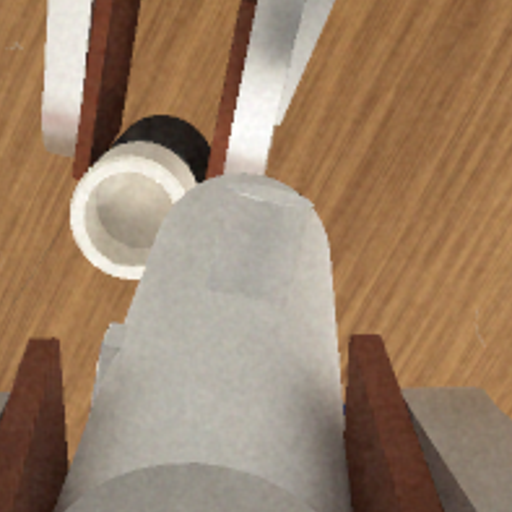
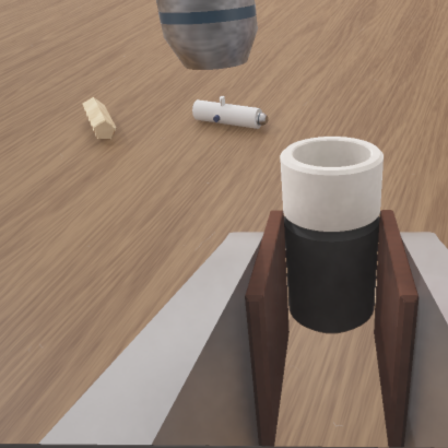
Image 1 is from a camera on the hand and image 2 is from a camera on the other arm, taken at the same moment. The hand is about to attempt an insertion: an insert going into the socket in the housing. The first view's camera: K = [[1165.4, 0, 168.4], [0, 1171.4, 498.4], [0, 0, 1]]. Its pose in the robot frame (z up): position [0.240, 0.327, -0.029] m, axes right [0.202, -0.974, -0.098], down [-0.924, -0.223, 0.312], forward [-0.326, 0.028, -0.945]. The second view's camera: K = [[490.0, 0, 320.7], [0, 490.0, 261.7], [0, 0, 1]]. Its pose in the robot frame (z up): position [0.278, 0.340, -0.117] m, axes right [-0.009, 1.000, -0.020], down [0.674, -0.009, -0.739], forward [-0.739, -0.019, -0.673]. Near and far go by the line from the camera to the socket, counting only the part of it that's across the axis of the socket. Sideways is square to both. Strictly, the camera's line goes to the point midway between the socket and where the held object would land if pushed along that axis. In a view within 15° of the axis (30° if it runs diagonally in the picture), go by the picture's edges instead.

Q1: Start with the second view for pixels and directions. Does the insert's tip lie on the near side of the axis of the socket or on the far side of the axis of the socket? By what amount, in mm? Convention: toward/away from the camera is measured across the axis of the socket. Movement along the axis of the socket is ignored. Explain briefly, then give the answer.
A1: The second view: tip at (216, 63), socket at (331, 152)
The first view: tip at (244, 241), socket at (129, 220)
Let g be the gap along the axis, d the offset away from the second view's camera, and s the offset to the right in the second view
s ≈ -12.0 mm
In the second view it looks 8.8 mm out along the axis: 0.94 g + 0.34 d + 0.04 s = 8.8
In the first view it looks -4.2 mm out along the axis: 0.3 g + 0.84 d + 0.46 s = -4.2
Solving: g = 10.7 mm, d = -2.2 mm
Final answer: 2.2 mm to the near side

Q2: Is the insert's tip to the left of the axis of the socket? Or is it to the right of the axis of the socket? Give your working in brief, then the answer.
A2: Tip at (216, 63), socket at (331, 152)
Gap along the axis ≈ 10.6 mm
Pushed straight in, it lands at (228, 163)
Its miss has a component of 104.2 px left
Scale that way ≈ 8.69 px/mm
Offset = 104.2 / 8.69 = 12.0 mm
Final answer: left
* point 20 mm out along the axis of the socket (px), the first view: (89, 281)
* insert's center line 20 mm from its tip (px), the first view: (233, 318)
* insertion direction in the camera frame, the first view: [0.14, -0.46, 0.87]
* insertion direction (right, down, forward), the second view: [0.01, 0.84, 0.54]
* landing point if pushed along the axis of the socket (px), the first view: (253, 211)

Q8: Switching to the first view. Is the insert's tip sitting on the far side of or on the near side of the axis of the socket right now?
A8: near side

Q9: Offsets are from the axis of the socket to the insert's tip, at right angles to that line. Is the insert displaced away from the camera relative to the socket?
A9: No
